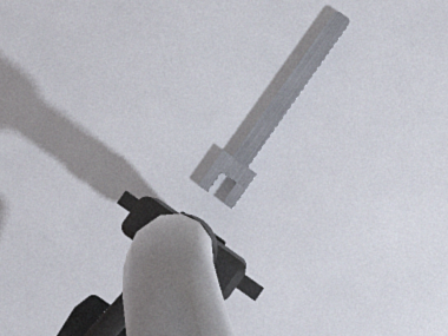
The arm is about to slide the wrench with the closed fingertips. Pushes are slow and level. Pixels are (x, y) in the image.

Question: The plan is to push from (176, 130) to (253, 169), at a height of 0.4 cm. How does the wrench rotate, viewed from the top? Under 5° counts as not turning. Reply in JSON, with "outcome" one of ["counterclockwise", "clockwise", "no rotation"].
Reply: {"outcome": "counterclockwise"}
